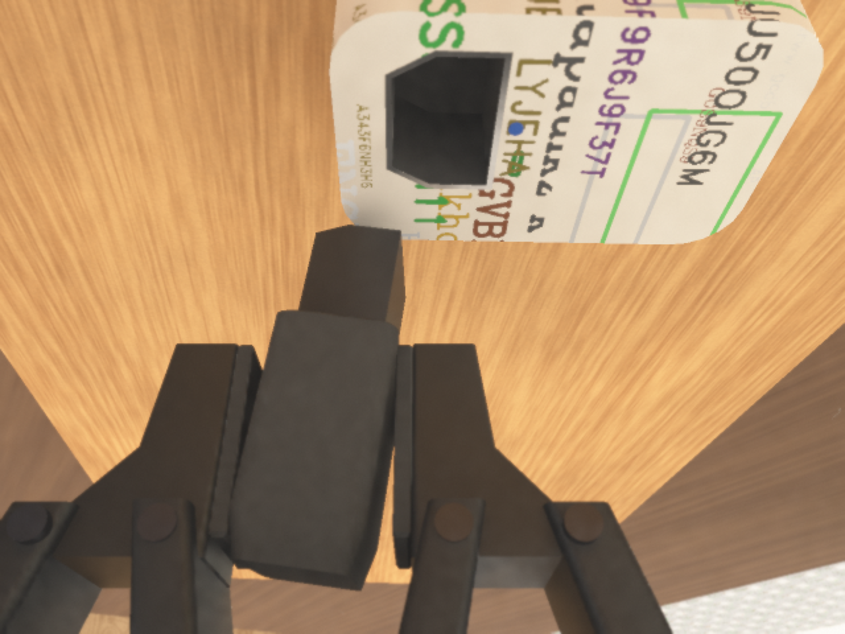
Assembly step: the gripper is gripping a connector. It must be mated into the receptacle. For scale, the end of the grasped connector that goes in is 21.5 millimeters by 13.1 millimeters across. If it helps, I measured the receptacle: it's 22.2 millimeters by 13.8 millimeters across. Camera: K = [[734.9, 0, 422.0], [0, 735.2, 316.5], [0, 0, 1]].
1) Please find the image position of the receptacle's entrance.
(443, 126)
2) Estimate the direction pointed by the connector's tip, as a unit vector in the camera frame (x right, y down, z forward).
[0.13, -0.90, 0.42]
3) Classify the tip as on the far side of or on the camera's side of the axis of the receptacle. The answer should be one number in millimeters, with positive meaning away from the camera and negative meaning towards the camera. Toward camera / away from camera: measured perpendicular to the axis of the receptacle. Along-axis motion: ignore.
25.1
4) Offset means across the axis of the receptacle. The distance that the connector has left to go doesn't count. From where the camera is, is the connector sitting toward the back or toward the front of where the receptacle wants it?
back
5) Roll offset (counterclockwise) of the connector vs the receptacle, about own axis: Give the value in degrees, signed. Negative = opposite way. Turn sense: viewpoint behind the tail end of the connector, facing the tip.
2
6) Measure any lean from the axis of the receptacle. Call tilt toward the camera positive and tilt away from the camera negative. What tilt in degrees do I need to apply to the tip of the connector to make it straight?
-8°
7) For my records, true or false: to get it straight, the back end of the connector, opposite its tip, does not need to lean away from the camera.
True
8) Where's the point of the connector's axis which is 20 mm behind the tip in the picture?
(340, 377)
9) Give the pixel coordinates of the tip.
(363, 260)
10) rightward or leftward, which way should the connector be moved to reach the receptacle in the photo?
rightward
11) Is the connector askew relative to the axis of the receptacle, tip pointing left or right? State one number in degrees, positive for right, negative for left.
7
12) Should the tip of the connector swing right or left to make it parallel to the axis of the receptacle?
Left
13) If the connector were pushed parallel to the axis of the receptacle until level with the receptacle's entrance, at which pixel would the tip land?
(364, 242)
